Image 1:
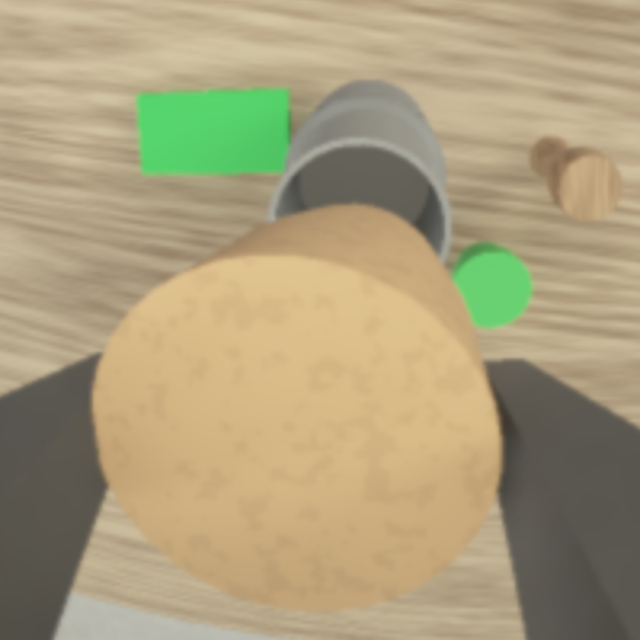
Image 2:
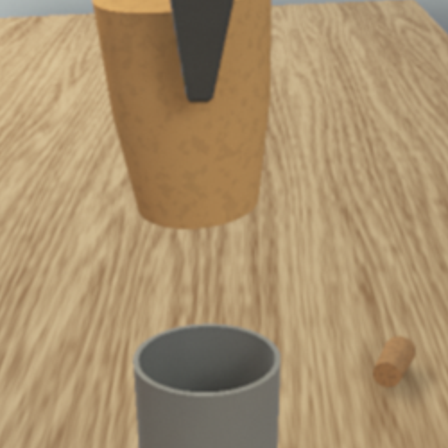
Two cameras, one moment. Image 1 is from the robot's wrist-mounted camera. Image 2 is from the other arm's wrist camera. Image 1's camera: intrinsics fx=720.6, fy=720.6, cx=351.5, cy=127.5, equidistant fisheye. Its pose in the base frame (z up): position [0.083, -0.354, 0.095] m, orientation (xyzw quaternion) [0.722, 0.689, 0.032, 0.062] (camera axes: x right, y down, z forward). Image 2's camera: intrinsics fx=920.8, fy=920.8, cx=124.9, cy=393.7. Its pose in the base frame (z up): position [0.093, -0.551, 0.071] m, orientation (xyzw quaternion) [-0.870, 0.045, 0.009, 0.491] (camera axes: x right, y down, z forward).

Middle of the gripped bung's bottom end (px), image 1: (350, 297)
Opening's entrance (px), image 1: (359, 229)
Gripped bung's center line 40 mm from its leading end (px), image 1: (295, 435)
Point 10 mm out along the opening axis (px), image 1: (357, 245)
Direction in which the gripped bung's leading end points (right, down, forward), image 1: [0.12, -0.07, 0.99]
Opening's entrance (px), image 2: (206, 357)
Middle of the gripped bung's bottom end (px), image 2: (197, 201)
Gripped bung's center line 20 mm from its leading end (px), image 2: (190, 111)
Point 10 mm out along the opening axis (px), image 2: (205, 319)
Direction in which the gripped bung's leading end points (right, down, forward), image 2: [0.12, 0.80, 0.58]
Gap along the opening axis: 38.7 mm
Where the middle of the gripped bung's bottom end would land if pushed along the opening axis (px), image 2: (201, 357)
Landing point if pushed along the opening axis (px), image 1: (359, 223)
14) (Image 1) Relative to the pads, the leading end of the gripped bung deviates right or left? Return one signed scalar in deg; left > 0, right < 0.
-6
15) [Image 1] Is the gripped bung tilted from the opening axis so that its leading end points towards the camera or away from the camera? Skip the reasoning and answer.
Away
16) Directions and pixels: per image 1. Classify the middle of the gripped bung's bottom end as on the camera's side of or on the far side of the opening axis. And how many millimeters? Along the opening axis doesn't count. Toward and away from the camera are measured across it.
Camera's side, 1.3 mm
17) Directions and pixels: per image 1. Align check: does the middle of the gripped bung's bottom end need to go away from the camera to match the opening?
Yes
